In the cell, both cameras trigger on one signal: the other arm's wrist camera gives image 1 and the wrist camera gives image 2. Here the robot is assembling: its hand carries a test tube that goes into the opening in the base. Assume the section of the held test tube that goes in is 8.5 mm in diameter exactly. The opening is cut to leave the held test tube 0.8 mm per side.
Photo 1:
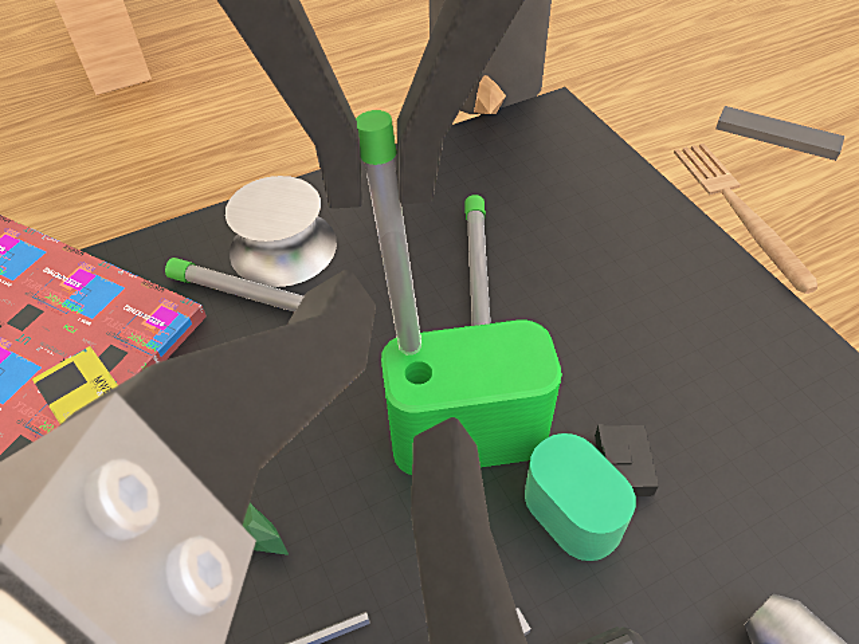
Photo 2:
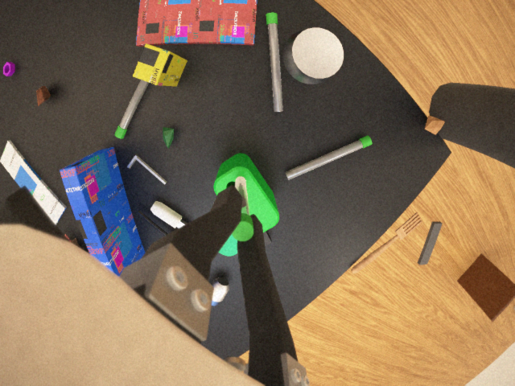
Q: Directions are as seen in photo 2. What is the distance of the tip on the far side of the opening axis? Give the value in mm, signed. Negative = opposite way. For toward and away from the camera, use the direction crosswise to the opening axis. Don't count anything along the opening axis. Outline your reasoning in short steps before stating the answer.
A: Photo 2: tip at (240, 181), opening at (232, 187)
Photo 1: tip at (410, 346), opening at (418, 372)
Let g be the gap along the axis, d the offset away from photo 2's camera, and s the offset to the right in photo 2
s ≈ 6.2 mm
In photo 2 it looks -5.6 mm out along the axis: 0.35 g + 0.94 d - 0.04 s = -5.6
In photo 1 it looks 9.7 mm out along the axis: 0.57 g - 0.46 d + 0.68 s = 9.7
Solving: g = 3.9 mm, d = -7.1 mm
Final answer: -7.1
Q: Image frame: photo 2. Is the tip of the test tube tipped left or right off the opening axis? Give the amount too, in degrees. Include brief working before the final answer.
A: Tip at (240, 181)
50 mm back along its center line: (241, 200)
If it were straight, that would be at (239, 207)
The difference has a component of 1.5 px right
At about 1.6 px/mm, that's 1.5 / 1.6 = 0.9 mm
Its tail end leans asin(0.9 / 50) = 1° that way, so its tip points left
Final answer: left, 1°
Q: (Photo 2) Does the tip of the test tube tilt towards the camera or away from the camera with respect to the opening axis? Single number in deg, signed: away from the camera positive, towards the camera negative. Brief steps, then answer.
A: Tip at (240, 181)
50 mm back along its center line: (241, 200)
If it were straight, that would be at (239, 207)
The difference has a component of 6.3 px towards the camera
At about 1.46 px/mm, that's 6.3 / 1.46 = 4.3 mm
Its tail end leans asin(4.3 / 50) = 5° that way, so its tip points away from the camera
Final answer: 5
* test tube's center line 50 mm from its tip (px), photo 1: (393, 245)
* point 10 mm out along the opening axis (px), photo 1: (417, 356)
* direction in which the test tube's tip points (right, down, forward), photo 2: [-0.06, -0.28, 0.96]
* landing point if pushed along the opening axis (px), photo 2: (240, 179)
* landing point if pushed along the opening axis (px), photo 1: (410, 352)
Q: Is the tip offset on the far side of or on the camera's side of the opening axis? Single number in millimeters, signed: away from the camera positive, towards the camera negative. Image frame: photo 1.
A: 9.1
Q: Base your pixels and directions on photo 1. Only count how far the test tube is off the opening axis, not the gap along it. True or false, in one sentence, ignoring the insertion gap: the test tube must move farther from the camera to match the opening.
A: False, it must not move farther from the camera.
